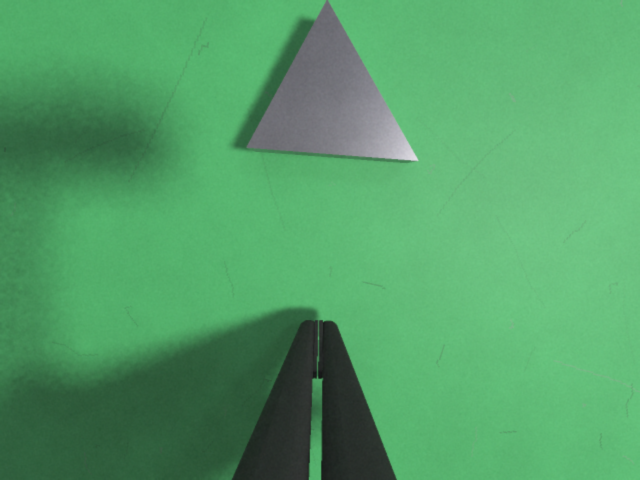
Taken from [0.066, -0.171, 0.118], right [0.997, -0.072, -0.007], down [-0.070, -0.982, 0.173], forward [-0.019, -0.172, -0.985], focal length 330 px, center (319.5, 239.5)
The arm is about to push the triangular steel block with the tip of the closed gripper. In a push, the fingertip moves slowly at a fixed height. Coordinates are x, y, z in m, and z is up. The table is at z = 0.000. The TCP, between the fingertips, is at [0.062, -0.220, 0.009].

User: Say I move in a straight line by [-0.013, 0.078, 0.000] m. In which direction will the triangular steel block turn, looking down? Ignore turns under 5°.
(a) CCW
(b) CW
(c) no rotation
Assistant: b

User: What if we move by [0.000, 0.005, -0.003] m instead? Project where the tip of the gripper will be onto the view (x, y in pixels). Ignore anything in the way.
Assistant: [318, 307]
